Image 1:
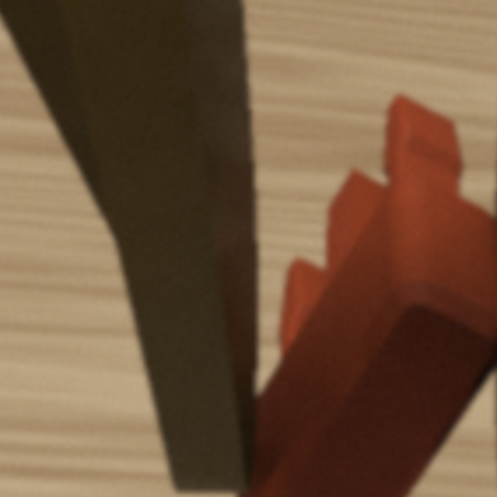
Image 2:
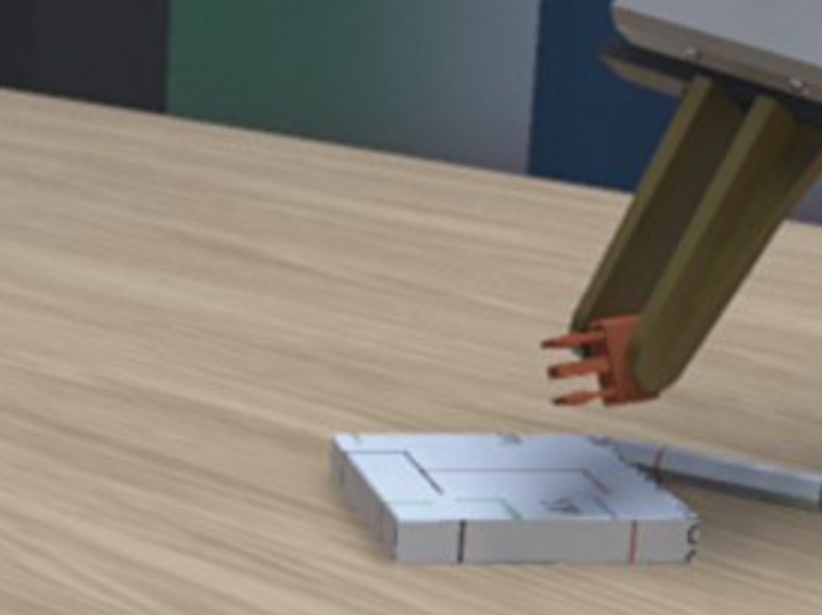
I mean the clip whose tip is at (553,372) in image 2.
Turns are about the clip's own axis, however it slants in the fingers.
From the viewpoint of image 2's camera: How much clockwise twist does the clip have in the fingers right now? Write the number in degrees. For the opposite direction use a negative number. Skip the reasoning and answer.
-30

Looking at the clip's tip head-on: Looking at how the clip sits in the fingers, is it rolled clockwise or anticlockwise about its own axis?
anticlockwise

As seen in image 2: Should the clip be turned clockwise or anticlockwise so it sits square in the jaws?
clockwise

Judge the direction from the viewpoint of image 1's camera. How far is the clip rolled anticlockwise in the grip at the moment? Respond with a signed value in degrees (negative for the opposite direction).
-30
